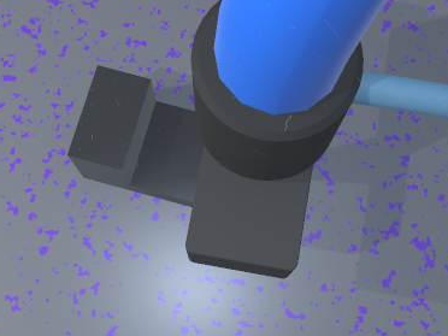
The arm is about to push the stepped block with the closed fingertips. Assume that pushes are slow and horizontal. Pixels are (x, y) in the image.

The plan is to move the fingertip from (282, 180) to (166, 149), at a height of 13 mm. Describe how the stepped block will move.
It slides along with almost no turn.
